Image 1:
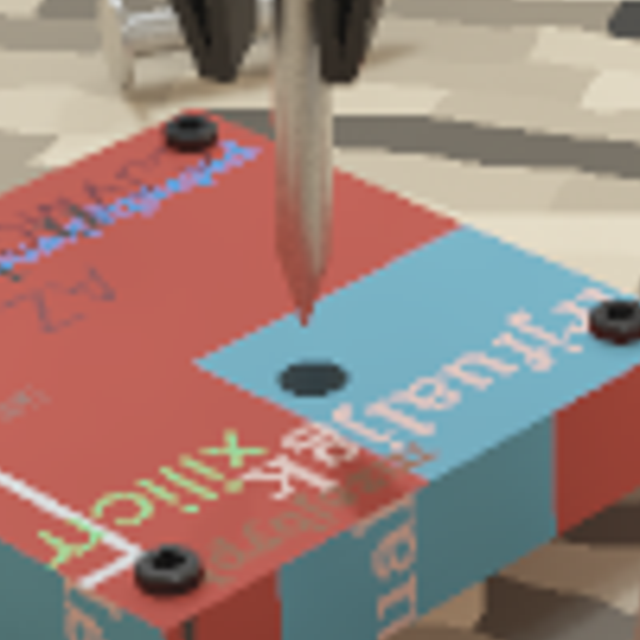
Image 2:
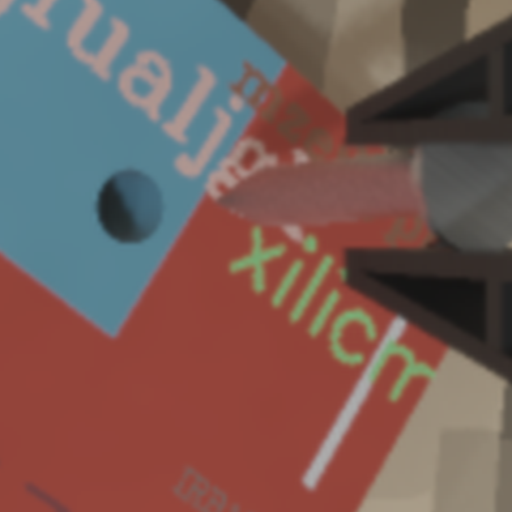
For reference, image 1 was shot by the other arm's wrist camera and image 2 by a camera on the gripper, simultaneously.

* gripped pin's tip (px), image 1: (304, 323)
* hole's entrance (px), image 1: (312, 378)
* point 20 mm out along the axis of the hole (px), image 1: (302, 181)
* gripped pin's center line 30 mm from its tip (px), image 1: (301, 15)
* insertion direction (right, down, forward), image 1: [0.03, 0.85, 0.52]
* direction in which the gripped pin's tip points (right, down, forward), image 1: [-0.01, 0.84, 0.54]
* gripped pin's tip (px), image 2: (219, 201)
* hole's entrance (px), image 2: (130, 206)
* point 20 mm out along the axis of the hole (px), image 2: (250, 205)
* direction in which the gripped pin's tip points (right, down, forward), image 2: [-0.62, 0.04, 0.78]
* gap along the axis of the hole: 8.1 mm
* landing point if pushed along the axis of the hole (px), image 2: (172, 202)
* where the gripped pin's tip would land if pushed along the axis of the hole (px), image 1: (309, 402)
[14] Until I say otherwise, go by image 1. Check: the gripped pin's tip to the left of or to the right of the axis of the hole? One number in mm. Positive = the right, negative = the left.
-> -0.4
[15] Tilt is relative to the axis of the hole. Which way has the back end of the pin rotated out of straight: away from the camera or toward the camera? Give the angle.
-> Toward the camera, 2°
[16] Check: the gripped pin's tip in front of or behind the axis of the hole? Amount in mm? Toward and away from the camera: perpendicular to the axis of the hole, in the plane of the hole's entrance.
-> in front, 4.2 mm
